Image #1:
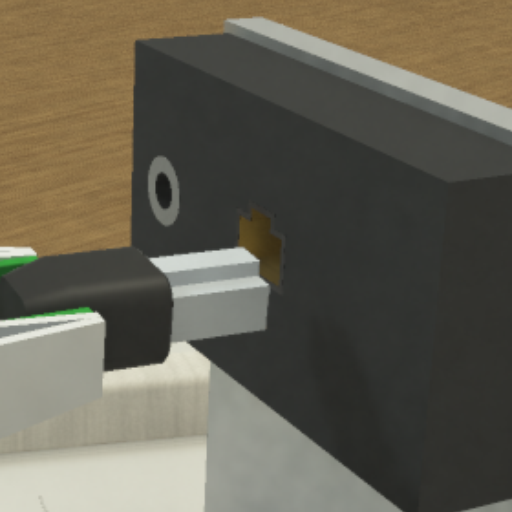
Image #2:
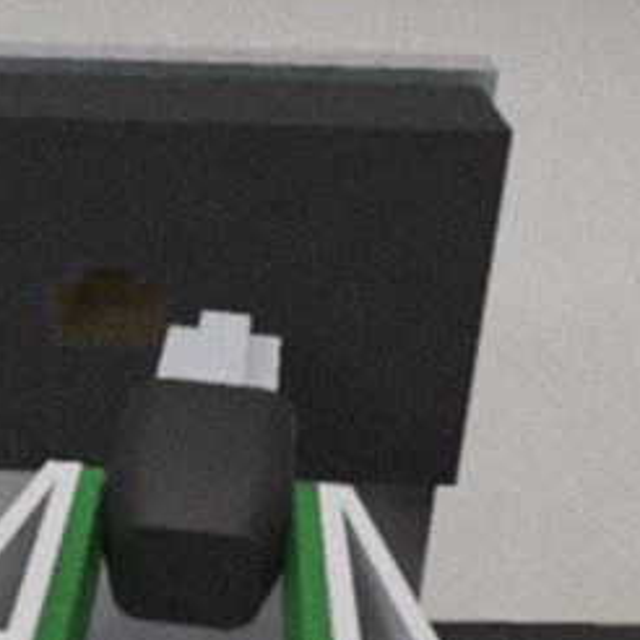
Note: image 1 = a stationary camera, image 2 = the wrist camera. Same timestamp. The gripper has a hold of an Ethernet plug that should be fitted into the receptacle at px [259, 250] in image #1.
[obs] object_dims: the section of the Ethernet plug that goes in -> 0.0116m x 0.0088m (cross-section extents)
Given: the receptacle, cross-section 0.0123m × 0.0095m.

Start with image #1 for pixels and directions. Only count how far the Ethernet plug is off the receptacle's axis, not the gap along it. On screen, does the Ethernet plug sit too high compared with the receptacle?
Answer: No
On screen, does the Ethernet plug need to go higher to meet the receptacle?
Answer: Yes
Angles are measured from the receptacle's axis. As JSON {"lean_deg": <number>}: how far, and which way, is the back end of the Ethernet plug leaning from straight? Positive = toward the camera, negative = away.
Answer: {"lean_deg": -2}
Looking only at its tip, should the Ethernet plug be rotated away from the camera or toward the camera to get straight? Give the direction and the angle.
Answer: Away from the camera, 2°
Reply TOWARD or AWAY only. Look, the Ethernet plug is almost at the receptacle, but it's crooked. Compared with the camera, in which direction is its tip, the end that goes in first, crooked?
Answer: TOWARD
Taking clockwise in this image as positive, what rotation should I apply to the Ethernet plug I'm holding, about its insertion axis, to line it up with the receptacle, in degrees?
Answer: -4°
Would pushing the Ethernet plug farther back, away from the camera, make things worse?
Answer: No
